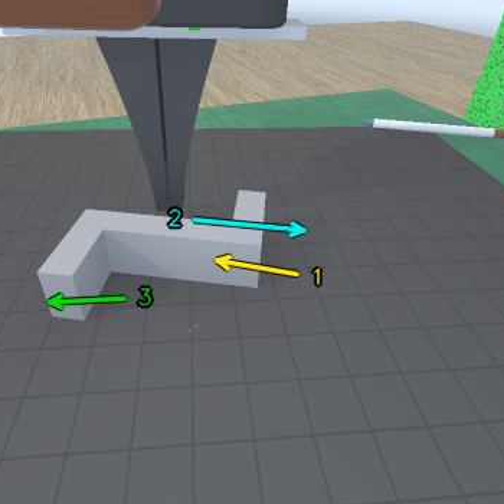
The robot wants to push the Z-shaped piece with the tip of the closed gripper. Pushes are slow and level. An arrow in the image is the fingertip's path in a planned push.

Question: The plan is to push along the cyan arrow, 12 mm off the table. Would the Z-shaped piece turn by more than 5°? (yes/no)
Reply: yes
